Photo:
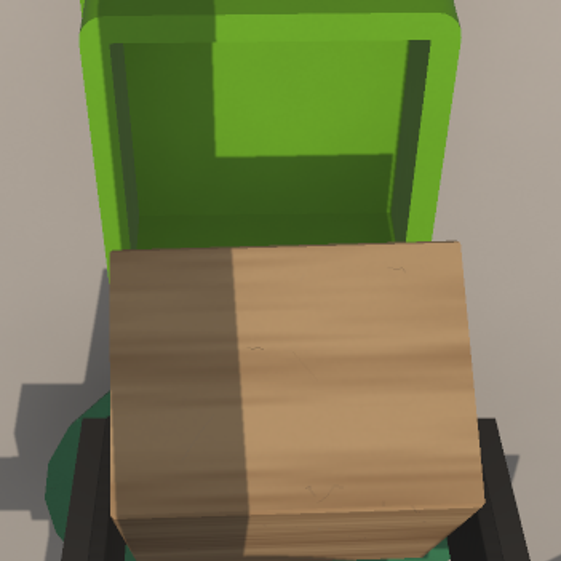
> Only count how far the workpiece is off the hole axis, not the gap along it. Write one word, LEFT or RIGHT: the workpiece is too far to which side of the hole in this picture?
RIGHT
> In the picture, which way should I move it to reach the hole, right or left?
left
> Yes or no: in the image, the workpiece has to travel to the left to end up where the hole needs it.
Yes
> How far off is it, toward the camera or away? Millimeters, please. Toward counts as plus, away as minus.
-5.2 mm
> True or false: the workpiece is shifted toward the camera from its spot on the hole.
False
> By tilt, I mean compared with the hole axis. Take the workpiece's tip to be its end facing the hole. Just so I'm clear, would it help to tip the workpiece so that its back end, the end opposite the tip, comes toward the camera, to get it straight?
Yes
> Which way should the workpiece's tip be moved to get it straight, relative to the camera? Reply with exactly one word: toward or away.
away
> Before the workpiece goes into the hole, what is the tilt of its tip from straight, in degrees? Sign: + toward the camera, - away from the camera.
+26°
